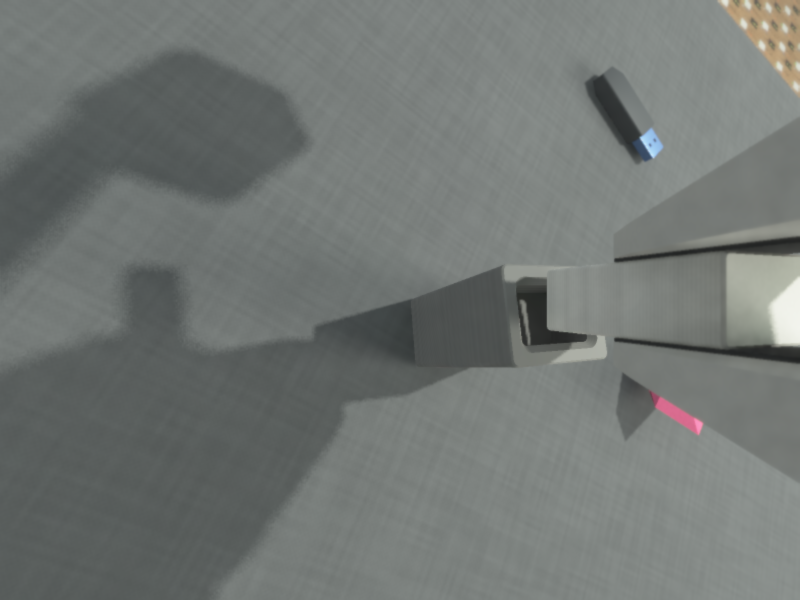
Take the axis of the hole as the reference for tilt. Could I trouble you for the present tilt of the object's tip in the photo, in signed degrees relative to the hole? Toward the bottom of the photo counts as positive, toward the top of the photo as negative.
-8°

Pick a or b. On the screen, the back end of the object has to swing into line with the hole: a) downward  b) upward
b

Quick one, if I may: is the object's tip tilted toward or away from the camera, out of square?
Away

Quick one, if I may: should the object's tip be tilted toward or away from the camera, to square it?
Toward

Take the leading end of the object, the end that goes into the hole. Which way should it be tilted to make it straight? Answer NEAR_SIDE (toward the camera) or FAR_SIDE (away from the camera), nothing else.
NEAR_SIDE

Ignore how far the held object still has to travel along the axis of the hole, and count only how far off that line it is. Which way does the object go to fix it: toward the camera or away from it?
Toward the camera, 4.1 mm.

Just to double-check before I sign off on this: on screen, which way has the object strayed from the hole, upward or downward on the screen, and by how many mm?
Upward, 2.1 mm

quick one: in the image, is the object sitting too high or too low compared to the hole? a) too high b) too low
a
